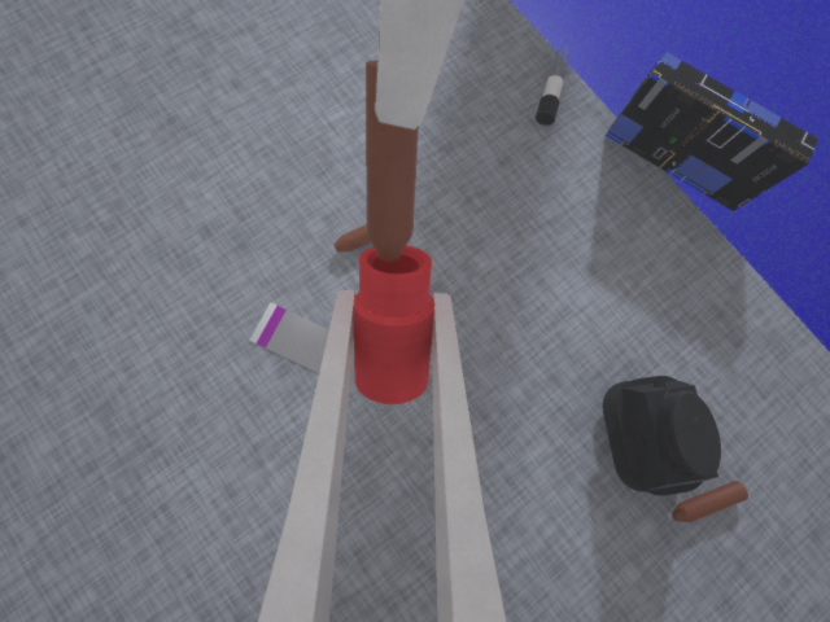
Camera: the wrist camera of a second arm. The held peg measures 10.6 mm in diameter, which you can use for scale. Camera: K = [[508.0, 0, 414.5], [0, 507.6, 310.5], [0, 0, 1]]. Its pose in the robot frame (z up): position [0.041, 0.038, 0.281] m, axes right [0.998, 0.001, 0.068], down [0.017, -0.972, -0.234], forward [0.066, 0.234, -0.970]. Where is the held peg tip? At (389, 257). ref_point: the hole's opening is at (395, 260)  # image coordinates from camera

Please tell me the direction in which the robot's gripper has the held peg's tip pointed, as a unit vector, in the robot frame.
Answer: [0.00, -0.68, -0.73]
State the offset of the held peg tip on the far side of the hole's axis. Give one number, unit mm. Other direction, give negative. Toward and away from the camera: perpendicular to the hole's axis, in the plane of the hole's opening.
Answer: +1.1
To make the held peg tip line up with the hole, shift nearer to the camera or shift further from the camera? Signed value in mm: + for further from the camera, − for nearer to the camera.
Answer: -1.1
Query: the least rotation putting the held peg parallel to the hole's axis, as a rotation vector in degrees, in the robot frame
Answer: [0, 0, 0]
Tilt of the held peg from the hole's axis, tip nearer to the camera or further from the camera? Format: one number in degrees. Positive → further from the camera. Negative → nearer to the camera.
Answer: 0
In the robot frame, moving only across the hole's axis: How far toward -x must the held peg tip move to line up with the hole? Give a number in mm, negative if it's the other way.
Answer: -1.5
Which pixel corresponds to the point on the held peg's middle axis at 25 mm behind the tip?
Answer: (391, 148)
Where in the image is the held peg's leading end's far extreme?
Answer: (389, 252)
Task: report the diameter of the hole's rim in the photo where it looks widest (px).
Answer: 47 px
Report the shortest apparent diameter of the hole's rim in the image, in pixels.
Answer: 22 px
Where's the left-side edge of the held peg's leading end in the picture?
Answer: (379, 256)
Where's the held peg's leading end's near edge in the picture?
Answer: (388, 261)
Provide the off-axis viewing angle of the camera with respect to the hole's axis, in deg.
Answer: 62°
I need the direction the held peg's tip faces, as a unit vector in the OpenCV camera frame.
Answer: [-0.05, 0.84, 0.55]
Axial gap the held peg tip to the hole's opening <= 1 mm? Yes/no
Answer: Yes
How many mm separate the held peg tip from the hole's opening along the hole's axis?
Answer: 0.1 mm
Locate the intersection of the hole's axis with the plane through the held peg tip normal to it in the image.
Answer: (395, 259)
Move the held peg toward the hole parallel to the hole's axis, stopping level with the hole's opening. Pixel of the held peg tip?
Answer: (389, 257)
